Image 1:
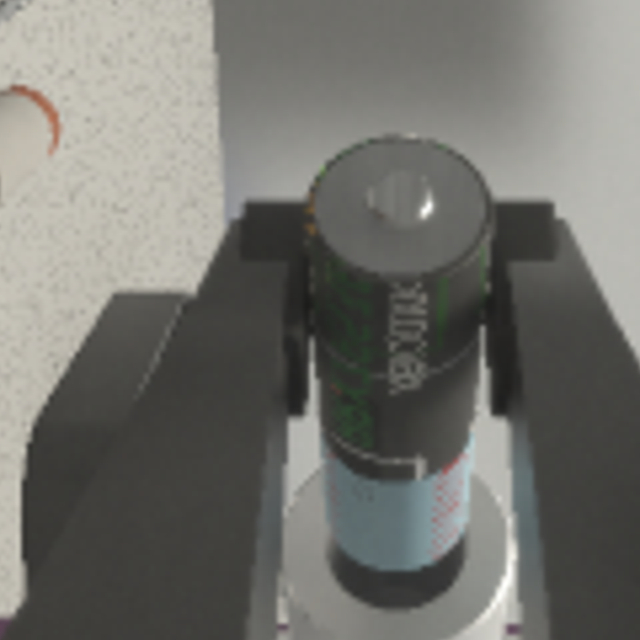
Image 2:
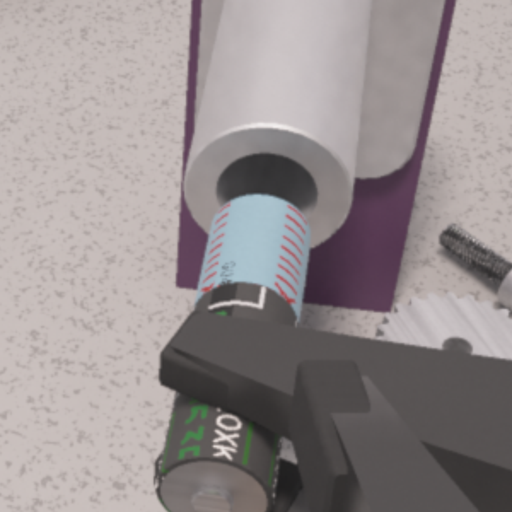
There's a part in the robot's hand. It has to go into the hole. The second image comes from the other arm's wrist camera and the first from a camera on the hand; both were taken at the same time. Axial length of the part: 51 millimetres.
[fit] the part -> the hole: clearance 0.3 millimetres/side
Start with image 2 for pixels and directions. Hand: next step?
It's lined up and straight, so push it straight in.
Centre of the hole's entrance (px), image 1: (396, 545)
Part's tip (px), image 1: (395, 508)
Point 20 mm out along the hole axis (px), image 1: (395, 455)
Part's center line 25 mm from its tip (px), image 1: (397, 378)
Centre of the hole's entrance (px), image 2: (266, 193)
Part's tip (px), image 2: (260, 232)
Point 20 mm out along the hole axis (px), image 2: (251, 283)
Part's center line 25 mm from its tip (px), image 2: (239, 353)
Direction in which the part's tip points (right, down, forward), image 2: [0.23, -0.71, 0.67]
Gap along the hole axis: 8.9 mm
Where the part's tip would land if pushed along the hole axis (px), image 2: (267, 193)
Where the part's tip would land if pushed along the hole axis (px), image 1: (396, 545)
